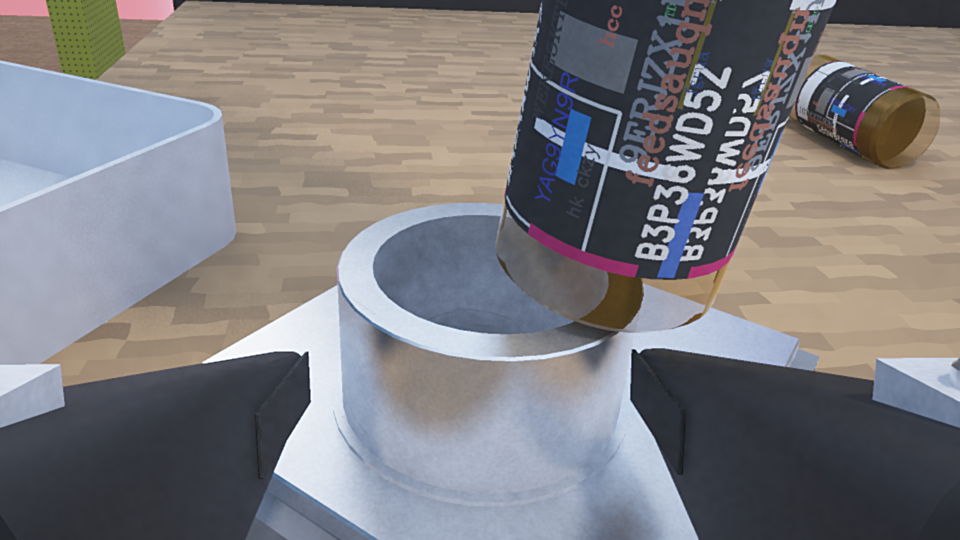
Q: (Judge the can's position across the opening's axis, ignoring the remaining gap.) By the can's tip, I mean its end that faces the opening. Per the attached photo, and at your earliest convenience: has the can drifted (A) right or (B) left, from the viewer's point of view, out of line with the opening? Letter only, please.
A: A
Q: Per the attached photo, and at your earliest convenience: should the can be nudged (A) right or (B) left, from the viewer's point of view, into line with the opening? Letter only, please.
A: B
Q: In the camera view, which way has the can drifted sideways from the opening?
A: To the right
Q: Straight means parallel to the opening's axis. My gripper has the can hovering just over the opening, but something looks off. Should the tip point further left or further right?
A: Further right.
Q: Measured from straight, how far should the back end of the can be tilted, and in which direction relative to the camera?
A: 2°, away from the camera
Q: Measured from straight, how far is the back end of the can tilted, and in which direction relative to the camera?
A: 2°, toward the camera
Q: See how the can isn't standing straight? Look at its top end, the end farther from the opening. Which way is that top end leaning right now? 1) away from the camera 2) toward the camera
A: 2
